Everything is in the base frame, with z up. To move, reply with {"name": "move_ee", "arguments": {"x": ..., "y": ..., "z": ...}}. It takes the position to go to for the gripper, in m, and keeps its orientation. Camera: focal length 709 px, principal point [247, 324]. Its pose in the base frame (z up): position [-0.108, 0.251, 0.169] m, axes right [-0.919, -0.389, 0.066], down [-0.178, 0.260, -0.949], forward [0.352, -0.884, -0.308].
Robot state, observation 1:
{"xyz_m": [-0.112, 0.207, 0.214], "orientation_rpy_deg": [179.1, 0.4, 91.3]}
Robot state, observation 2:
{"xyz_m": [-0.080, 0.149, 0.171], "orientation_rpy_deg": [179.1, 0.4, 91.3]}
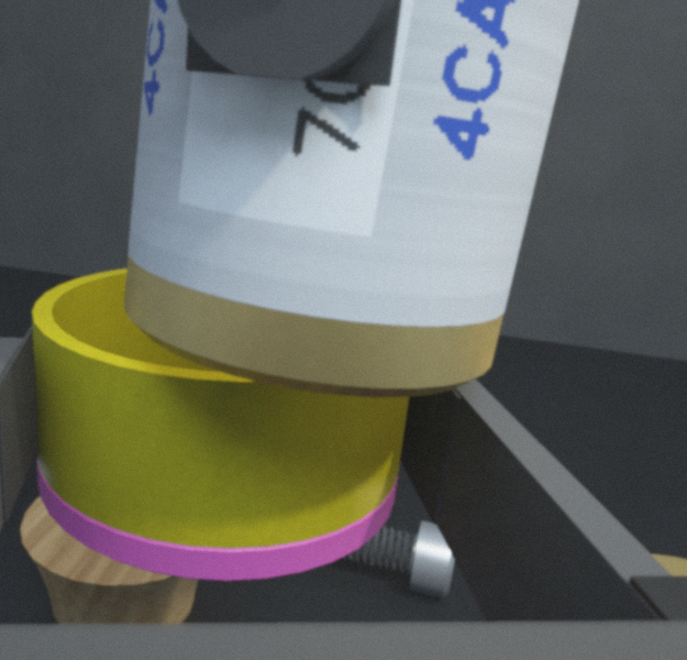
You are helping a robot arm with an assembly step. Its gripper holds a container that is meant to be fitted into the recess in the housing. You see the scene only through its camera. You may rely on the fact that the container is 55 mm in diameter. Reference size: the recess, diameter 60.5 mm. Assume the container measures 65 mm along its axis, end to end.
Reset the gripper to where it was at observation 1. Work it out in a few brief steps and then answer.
Now at [-0.080, 0.149, 0.171]
Move by [-0.032, 0.058, 0.043]
x: -0.080 - 0.032 = -0.112
y: 0.149 + 0.058 = 0.207
z: 0.171 + 0.043 = 0.214
=> {"name": "move_ee", "arguments": {"x": -0.112, "y": 0.207, "z": 0.214}}
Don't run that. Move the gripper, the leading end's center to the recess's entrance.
{"name": "move_ee", "arguments": {"x": -0.062, "y": 0.137, "z": 0.169}}
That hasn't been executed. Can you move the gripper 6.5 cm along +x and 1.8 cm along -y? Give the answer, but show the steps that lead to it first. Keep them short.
Now at [-0.080, 0.149, 0.171]
Move by [0.065, -0.018, 0.000]
x: -0.080 + 0.065 = -0.015
y: 0.149 - 0.018 = 0.131
z: 0.171 + 0.000 = 0.171
=> {"name": "move_ee", "arguments": {"x": -0.015, "y": 0.131, "z": 0.171}}
